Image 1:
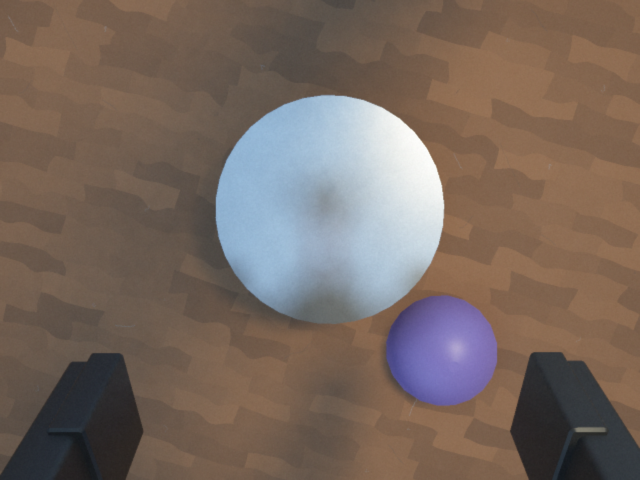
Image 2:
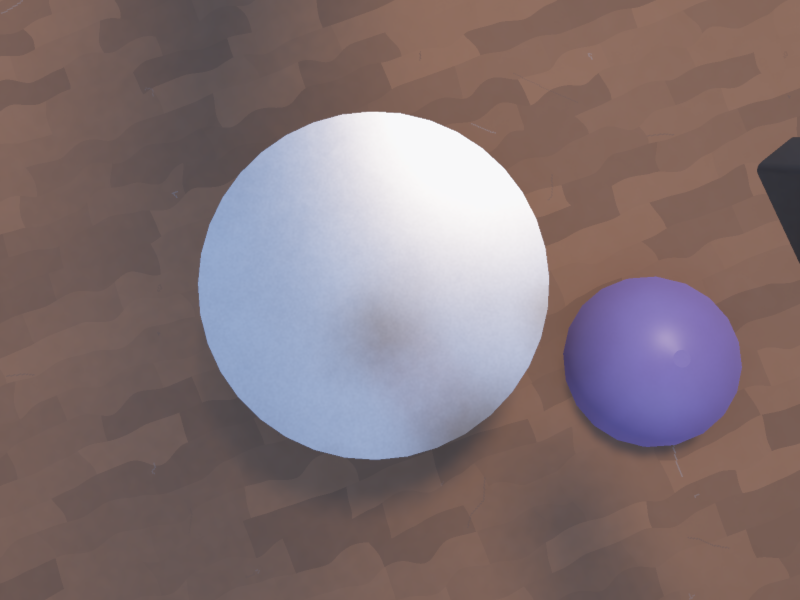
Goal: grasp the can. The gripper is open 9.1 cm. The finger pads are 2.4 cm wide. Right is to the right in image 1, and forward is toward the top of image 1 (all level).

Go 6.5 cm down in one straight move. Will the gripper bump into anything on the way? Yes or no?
No
